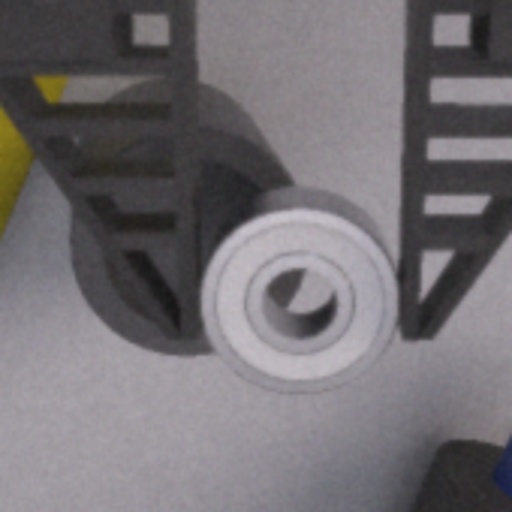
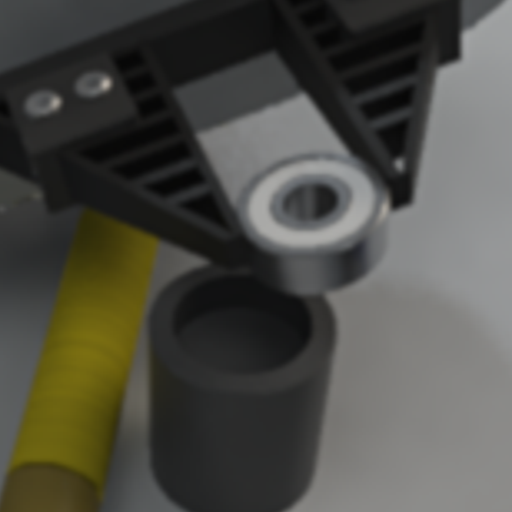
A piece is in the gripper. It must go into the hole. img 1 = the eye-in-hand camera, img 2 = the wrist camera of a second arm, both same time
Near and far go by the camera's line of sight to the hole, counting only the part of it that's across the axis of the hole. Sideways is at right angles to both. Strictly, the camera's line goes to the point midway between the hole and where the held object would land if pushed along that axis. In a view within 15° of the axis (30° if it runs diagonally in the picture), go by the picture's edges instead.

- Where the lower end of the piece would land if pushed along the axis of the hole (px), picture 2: (306, 306)
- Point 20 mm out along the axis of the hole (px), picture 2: (249, 218)

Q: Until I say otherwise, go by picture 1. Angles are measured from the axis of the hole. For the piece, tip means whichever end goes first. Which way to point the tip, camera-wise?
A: Toward the camera.
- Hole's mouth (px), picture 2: (242, 322)
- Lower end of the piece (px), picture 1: (299, 279)
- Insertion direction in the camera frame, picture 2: [0.09, 0.64, 0.76]
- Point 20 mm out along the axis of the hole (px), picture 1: (212, 311)
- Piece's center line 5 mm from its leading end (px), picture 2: (312, 214)
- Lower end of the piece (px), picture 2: (314, 240)

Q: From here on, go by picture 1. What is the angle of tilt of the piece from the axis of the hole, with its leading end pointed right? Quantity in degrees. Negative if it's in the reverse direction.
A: +10
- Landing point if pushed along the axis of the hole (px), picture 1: (279, 240)
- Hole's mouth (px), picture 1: (193, 247)
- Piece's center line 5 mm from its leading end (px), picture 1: (299, 295)

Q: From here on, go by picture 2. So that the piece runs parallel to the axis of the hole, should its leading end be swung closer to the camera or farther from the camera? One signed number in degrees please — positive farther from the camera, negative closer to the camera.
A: -4

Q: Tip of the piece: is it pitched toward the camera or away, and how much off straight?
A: Away, 4°
